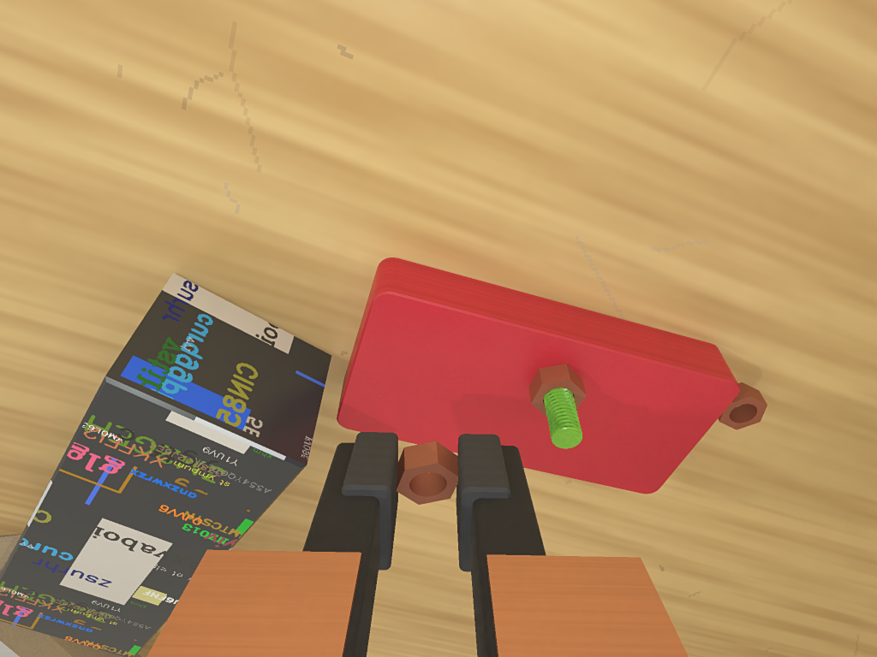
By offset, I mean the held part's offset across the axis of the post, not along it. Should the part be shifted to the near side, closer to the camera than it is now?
No
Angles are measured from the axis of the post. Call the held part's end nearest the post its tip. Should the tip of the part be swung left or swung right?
It should be swung right.
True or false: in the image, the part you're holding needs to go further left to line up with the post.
False
